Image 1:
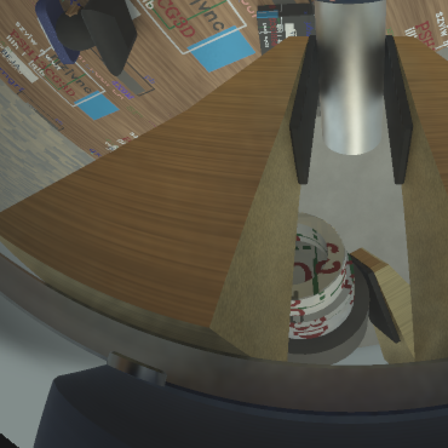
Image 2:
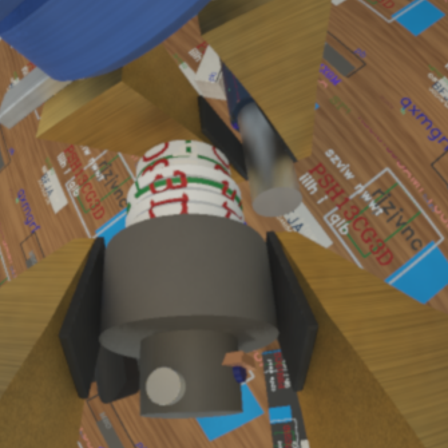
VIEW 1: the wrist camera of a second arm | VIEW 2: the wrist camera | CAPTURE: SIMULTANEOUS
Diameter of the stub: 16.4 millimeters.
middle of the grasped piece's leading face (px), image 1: [288, 252]
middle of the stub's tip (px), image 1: [351, 135]
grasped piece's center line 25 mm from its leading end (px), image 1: [301, 295]
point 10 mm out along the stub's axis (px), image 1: [352, 160]
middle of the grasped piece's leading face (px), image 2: [183, 172]
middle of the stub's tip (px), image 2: [277, 202]
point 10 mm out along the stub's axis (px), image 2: [282, 229]
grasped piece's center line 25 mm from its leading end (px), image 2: [186, 259]
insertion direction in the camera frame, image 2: [-0.03, -0.82, 0.57]
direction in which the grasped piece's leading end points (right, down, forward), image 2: [-0.03, -0.82, 0.57]
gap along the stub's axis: 5.6 mm
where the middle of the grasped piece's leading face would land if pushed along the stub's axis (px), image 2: [182, 156]
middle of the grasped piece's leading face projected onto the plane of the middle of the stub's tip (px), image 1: [285, 239]
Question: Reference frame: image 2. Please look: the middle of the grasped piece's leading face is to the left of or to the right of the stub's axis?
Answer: left
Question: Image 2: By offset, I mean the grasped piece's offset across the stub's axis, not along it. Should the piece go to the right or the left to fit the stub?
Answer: It should go to the right.
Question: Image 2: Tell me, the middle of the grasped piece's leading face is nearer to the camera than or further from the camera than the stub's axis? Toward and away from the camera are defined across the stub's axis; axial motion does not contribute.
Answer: nearer
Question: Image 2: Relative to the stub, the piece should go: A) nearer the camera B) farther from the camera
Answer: B
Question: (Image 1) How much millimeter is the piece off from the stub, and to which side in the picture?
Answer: 17.9 mm to the left
